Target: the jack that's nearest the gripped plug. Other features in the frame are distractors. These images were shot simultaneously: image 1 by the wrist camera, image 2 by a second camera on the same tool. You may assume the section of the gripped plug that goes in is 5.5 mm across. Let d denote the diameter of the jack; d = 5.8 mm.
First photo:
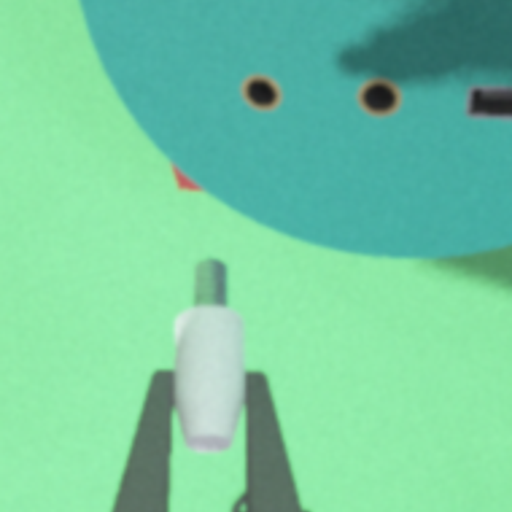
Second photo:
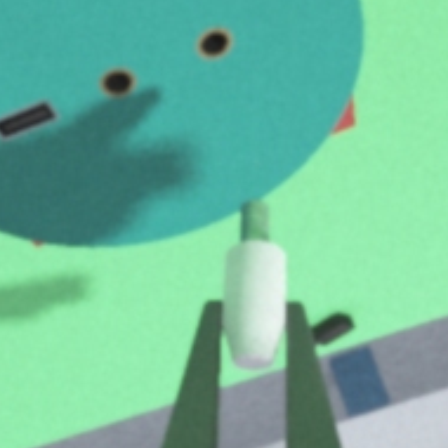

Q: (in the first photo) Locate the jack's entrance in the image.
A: x=261, y=93
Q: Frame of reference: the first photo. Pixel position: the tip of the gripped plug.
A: x=210, y=265
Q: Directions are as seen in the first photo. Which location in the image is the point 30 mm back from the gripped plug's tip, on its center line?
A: x=208, y=437
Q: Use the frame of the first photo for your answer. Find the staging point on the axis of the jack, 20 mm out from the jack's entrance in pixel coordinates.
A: x=229, y=173
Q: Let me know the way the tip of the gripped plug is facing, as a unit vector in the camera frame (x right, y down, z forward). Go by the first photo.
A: [0.01, -0.92, 0.39]
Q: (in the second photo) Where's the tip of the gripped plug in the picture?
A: x=255, y=205
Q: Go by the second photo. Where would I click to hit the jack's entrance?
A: x=214, y=43
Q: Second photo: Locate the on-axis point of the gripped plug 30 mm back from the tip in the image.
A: x=253, y=357
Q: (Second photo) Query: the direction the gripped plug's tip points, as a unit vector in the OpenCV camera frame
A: [0.01, -0.92, 0.39]
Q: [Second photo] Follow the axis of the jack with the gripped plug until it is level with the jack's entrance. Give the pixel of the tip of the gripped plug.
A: x=200, y=47
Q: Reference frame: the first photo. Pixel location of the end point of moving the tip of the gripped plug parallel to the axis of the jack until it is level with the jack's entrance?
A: x=276, y=95
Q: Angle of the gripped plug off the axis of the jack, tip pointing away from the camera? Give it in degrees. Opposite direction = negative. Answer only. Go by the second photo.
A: 5.3
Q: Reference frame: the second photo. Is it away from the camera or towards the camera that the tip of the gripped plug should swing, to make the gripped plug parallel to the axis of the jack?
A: towards
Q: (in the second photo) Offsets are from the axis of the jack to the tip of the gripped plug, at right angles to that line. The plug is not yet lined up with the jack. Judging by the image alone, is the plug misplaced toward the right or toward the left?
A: Toward the left
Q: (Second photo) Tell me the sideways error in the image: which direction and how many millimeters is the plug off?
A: Left, 2.8 mm
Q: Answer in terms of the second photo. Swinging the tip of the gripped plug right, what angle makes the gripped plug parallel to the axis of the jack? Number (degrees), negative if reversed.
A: -16.2
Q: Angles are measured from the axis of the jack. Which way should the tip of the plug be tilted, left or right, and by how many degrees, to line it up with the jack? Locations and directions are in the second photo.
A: Left, 16.2 degrees
